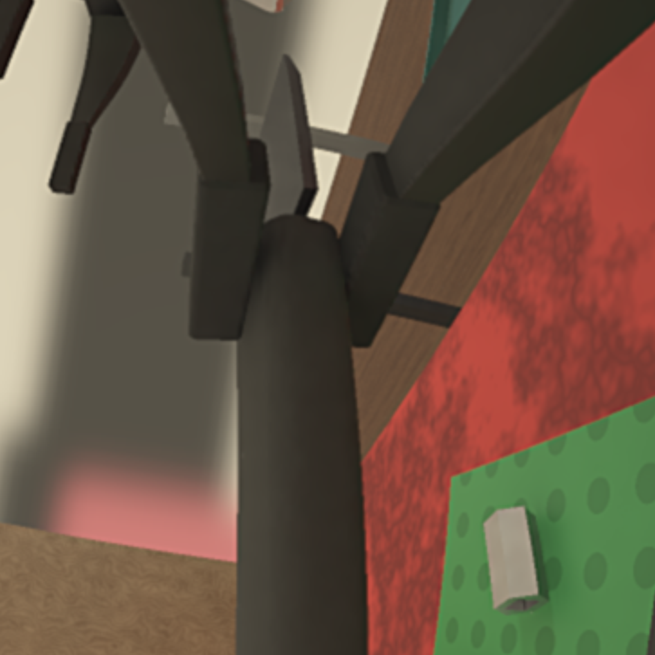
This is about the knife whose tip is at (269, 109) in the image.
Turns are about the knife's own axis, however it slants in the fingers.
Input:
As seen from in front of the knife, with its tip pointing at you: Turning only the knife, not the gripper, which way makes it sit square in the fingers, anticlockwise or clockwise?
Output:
Clockwise
